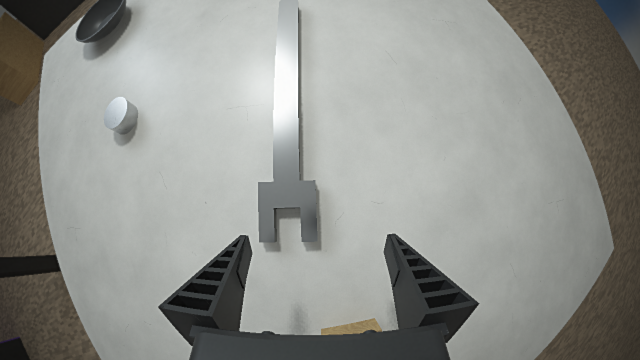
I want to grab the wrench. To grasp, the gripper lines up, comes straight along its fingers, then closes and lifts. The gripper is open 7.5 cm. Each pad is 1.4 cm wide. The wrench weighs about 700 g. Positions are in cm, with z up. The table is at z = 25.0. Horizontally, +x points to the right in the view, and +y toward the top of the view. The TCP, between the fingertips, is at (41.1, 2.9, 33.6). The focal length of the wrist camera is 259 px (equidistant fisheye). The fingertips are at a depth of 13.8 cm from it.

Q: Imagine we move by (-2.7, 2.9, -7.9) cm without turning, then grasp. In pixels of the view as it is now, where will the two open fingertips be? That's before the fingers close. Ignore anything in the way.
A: (244, 202) and (329, 202)

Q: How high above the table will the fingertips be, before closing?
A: 0.7 cm

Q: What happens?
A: It swings in the fingers, since they grip too far from its center of mass.
